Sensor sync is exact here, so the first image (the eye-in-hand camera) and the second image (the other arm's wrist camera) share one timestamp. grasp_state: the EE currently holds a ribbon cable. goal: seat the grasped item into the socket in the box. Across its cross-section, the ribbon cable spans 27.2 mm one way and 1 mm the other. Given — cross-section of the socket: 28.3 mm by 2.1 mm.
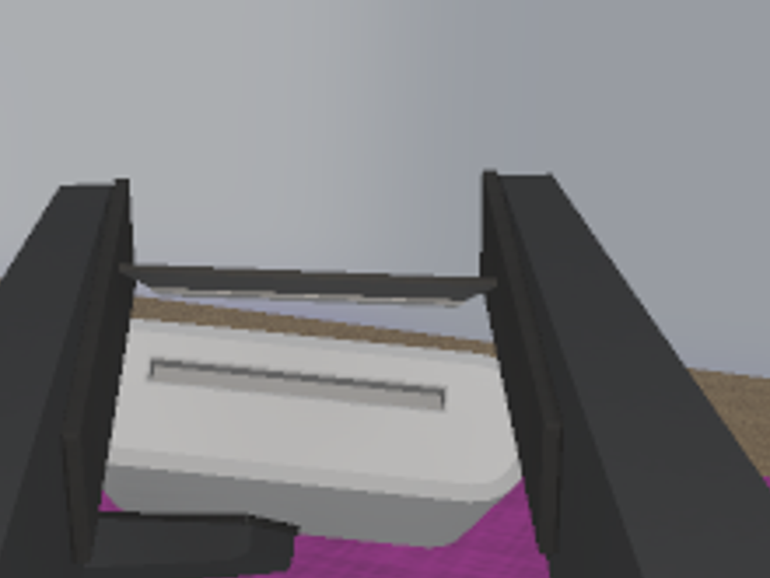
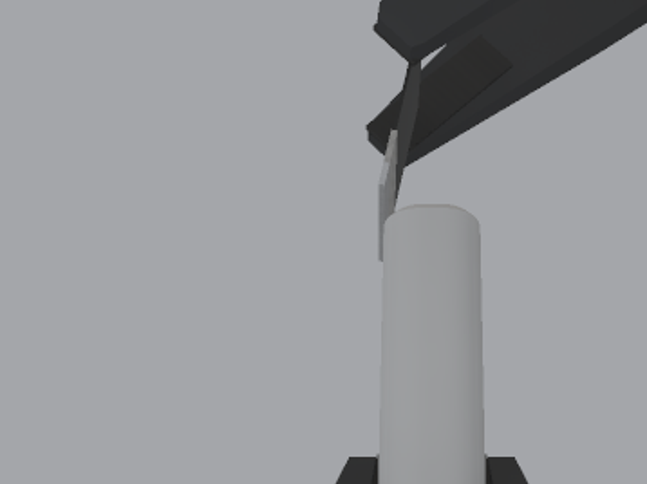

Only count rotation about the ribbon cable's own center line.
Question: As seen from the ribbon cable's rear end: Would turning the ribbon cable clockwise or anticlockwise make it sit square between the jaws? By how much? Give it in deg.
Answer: 3.5° anticlockwise
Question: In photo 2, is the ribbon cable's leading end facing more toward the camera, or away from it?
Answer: toward
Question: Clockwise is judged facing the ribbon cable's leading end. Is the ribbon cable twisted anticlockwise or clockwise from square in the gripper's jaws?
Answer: anticlockwise
